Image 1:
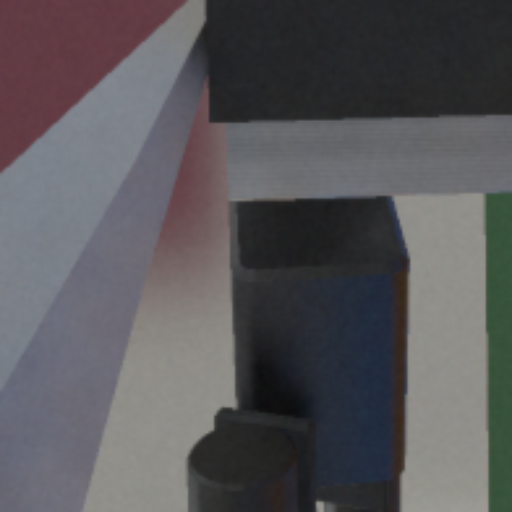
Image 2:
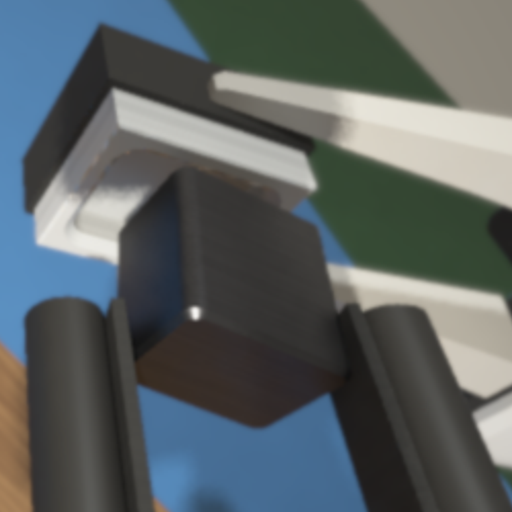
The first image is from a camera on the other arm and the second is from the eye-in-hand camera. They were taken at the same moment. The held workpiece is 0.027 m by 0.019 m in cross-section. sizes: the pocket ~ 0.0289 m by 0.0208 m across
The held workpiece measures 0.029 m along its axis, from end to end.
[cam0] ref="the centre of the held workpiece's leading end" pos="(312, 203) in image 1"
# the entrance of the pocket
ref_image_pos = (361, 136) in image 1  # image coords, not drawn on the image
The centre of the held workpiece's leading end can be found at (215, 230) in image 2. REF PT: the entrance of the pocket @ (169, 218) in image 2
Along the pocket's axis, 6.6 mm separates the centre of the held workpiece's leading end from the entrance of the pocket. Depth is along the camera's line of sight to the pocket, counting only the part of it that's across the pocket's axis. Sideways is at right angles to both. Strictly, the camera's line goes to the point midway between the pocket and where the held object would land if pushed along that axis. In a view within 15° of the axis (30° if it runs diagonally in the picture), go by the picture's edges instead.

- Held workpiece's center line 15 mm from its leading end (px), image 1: (313, 315)
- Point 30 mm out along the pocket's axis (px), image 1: (362, 371)
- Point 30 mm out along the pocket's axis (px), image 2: (200, 366)
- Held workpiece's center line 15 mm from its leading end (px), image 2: (222, 301)
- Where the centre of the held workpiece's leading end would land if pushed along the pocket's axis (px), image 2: (207, 201)
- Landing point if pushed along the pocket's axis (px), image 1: (311, 148)

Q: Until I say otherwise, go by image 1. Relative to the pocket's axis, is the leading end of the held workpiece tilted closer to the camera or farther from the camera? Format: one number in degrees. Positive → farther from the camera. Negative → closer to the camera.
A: -7.9

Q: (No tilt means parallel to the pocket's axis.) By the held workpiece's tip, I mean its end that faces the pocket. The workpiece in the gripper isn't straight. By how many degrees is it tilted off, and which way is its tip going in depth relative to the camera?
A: 7.9°, tip toward the camera

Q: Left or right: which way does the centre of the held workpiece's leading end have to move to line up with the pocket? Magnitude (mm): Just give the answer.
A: 6 mm right

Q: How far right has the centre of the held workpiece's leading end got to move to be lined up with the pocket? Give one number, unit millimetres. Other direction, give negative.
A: +6

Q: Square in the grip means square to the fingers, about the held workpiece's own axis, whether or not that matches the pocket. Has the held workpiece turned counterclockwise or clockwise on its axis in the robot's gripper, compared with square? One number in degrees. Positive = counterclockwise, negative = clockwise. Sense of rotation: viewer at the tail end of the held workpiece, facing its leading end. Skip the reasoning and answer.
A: -22.1

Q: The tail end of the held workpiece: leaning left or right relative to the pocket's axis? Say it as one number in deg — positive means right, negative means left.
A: -0.4

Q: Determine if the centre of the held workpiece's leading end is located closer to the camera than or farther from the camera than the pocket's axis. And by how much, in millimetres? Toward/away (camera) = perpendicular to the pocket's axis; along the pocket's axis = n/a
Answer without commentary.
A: 4 mm closer

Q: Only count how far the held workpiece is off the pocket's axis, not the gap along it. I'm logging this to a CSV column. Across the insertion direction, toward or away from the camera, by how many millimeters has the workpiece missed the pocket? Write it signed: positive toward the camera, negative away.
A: 4

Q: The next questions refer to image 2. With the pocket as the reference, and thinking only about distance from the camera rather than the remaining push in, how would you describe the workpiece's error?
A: Closer to the camera than the target

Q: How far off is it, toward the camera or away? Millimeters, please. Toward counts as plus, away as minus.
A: +2 mm
